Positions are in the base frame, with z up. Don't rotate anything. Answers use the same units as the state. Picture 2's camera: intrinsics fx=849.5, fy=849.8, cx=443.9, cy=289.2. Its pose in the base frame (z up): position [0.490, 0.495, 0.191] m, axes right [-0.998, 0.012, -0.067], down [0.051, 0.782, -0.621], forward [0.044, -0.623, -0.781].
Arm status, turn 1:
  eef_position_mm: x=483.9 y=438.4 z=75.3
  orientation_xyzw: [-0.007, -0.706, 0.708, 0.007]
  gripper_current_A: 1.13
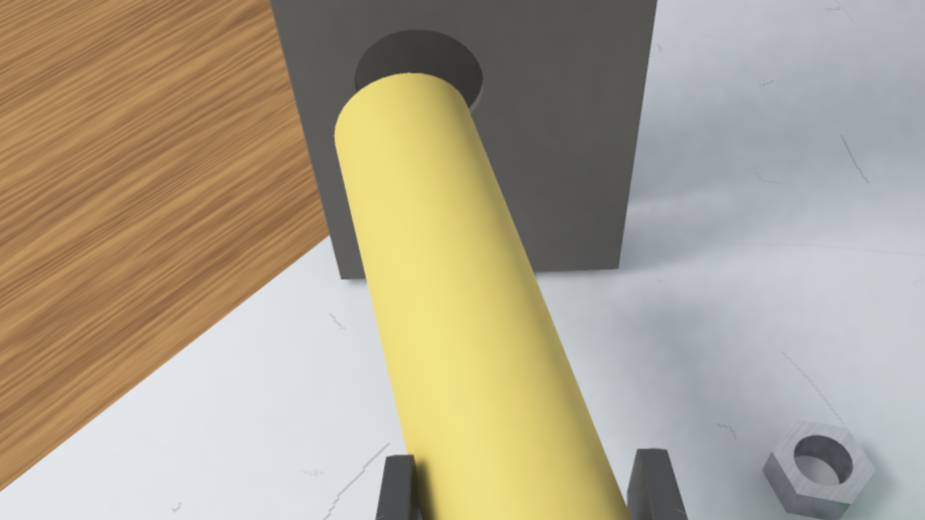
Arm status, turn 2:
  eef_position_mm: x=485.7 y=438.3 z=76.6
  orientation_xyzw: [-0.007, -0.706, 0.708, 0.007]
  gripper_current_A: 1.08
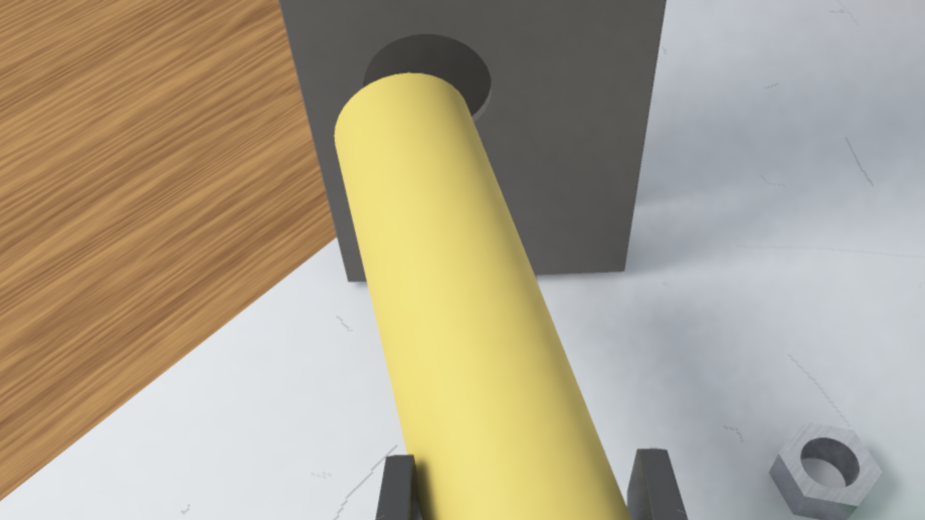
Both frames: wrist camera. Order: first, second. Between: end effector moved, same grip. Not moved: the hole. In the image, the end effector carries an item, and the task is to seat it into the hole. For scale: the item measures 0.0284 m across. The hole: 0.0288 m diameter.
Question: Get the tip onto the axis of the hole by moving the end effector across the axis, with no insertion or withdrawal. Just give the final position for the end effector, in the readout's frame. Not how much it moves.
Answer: x=481.3 y=438.4 z=72.1
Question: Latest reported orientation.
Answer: [-0.007, -0.706, 0.708, 0.007]
